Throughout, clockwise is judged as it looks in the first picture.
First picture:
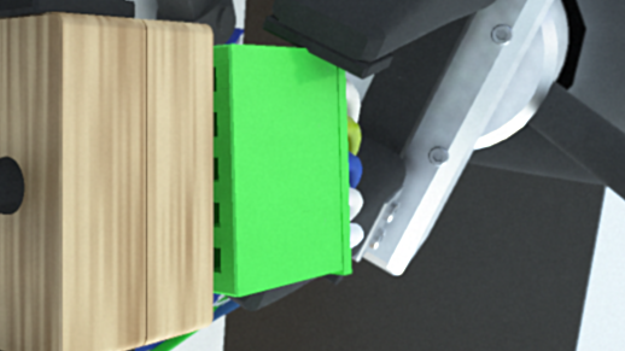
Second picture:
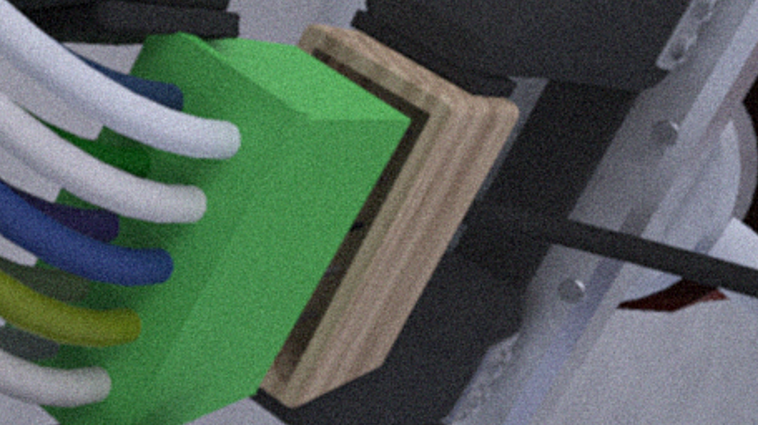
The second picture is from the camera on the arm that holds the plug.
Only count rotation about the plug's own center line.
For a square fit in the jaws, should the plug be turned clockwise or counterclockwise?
Clockwise

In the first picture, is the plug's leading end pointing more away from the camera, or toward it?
Toward
